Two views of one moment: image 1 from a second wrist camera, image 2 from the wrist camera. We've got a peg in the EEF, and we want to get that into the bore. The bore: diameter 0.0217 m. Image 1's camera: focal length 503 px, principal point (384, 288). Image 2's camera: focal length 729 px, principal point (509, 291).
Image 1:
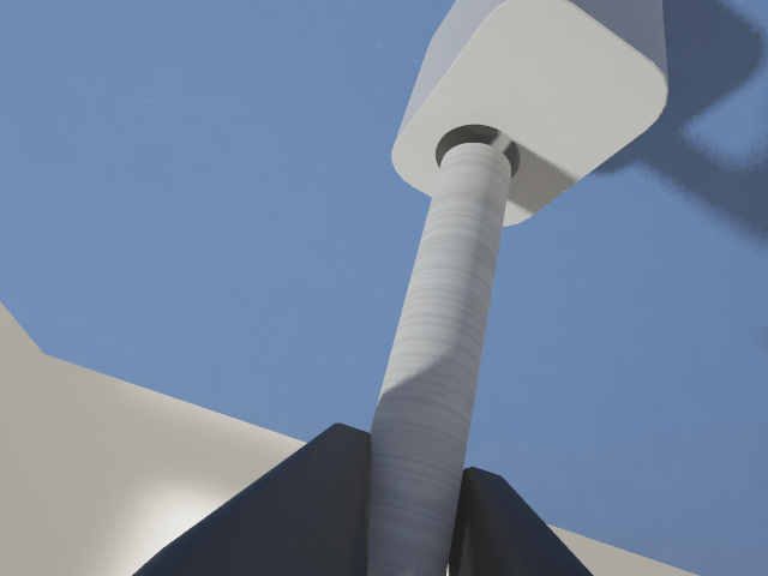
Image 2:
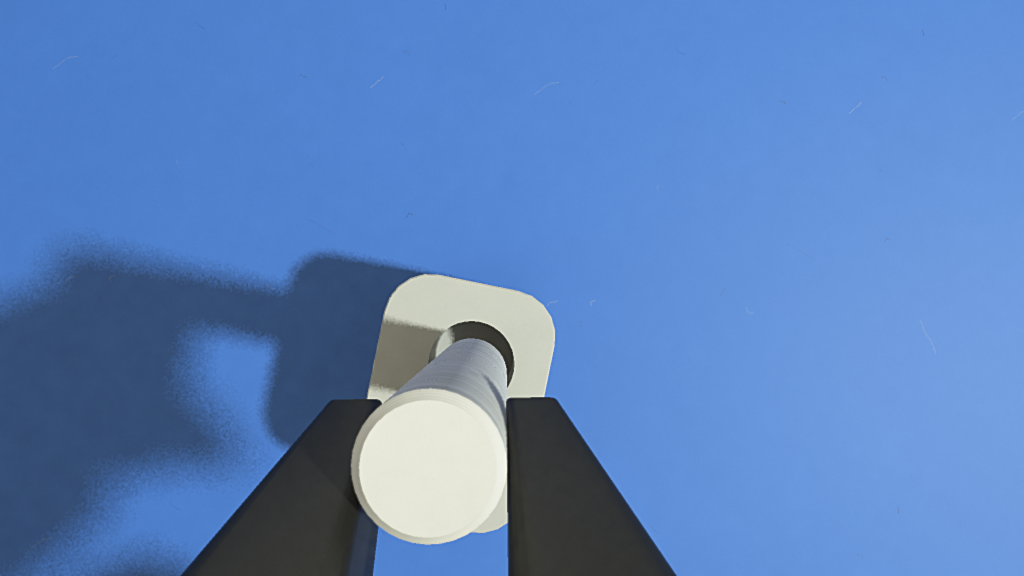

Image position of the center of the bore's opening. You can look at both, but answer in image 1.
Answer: (476, 158)
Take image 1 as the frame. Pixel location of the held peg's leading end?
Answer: (476, 166)
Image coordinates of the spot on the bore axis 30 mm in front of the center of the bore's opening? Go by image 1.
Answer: (456, 250)
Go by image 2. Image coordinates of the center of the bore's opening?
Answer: (471, 364)
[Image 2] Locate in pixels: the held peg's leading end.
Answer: (471, 373)
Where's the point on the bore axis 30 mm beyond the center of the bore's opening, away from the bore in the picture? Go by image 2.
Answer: (465, 378)
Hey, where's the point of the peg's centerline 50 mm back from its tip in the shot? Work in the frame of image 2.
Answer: (457, 403)
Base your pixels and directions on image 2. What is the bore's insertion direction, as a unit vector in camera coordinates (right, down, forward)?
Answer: [-0.01, 0.00, 1.00]
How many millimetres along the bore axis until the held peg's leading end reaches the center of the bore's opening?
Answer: 4.8 mm
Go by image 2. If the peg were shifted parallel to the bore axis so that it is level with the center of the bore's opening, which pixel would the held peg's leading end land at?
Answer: (472, 371)
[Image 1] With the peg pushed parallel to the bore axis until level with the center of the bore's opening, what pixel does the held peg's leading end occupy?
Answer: (479, 153)
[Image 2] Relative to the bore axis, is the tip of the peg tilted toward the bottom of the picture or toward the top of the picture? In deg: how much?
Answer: Down, 0.4 deg
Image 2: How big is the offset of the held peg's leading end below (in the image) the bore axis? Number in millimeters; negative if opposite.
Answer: 1.8
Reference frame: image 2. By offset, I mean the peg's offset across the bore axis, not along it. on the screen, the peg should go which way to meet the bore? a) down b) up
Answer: b
